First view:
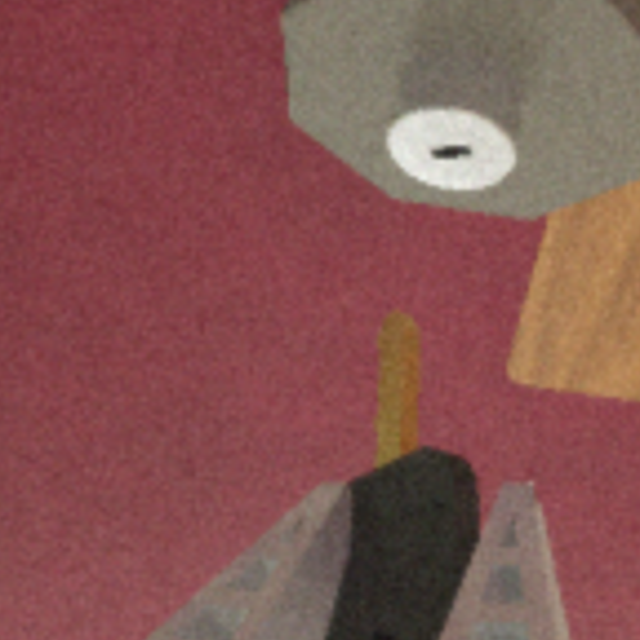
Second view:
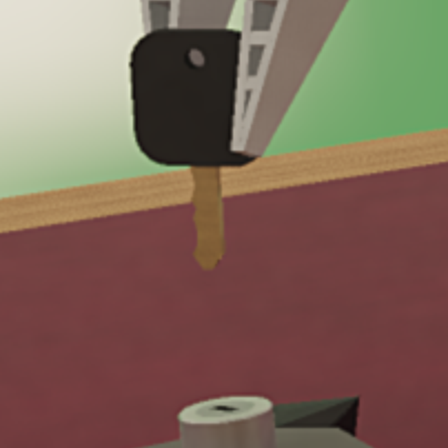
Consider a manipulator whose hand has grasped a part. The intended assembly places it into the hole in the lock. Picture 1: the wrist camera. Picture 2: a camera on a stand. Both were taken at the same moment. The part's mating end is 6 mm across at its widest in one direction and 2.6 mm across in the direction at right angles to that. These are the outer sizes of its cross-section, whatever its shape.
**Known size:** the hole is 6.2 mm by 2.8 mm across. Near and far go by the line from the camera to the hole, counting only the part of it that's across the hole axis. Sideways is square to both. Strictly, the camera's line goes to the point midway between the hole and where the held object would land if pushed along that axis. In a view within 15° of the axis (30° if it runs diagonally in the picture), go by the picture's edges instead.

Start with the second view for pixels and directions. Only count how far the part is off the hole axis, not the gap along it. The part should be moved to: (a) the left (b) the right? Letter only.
a
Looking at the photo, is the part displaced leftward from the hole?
No
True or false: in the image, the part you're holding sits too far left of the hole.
False
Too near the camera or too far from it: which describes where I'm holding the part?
Too far from it.
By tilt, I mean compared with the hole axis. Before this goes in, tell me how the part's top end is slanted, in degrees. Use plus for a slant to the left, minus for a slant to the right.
-4°
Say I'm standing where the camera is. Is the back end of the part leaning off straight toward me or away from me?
Toward
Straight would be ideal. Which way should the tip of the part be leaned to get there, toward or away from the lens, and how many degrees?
Toward the lens, 5°
